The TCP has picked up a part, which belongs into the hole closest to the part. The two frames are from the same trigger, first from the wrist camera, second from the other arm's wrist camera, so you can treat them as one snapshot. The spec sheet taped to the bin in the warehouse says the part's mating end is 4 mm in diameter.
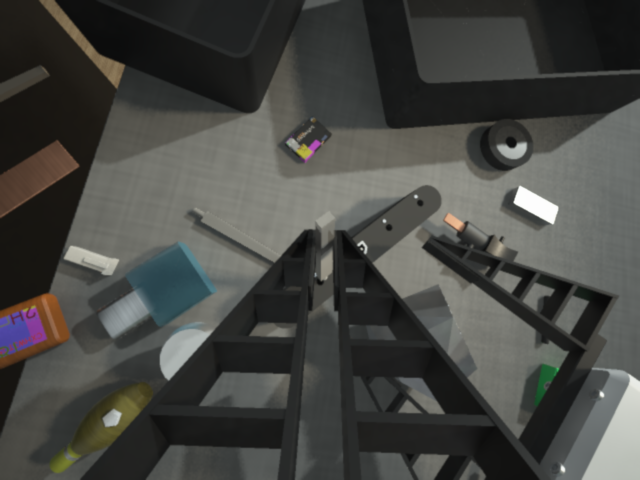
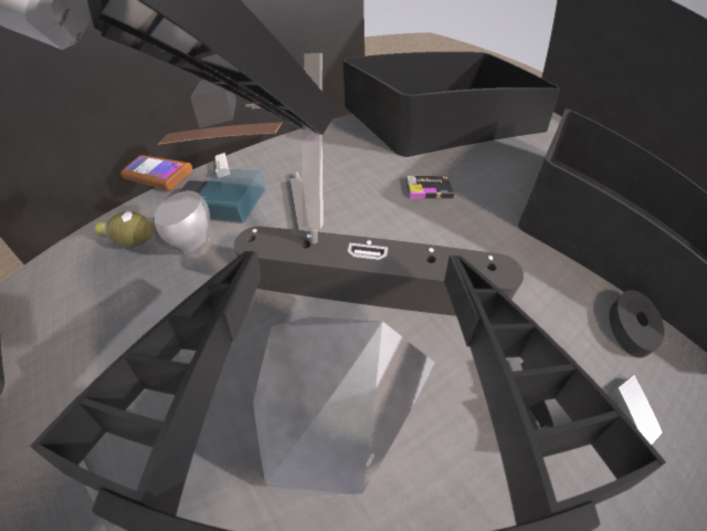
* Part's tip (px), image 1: (323,277)
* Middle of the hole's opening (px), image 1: (320,281)
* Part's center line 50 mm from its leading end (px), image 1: (324,249)
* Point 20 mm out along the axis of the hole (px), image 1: (325,282)
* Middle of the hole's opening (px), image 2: (306,244)
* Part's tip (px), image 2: (313,241)
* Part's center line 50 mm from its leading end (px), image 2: (312,128)
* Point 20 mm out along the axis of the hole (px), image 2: (299,211)
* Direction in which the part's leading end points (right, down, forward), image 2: [-0.04, 0.81, 0.58]
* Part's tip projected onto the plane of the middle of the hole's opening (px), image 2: (313,243)
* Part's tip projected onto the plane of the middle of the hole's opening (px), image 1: (323,277)
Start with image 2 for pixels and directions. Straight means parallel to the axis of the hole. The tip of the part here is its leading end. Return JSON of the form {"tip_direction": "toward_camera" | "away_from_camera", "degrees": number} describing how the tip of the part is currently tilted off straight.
{"tip_direction": "toward_camera", "degrees": 14}
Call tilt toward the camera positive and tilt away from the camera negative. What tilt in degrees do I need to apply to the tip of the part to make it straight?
-14°
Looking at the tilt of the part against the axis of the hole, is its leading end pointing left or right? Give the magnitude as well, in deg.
Left, 8°
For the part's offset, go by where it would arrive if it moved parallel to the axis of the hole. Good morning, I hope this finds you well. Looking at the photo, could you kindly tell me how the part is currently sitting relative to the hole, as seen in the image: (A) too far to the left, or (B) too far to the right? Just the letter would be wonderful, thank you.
B
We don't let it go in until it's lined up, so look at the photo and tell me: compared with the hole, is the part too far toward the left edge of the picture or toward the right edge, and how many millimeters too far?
Toward the right edge, 3.4 mm
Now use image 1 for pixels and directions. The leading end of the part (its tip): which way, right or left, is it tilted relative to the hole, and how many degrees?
Right, 8°
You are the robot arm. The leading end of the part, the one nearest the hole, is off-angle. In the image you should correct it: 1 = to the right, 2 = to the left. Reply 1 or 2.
2
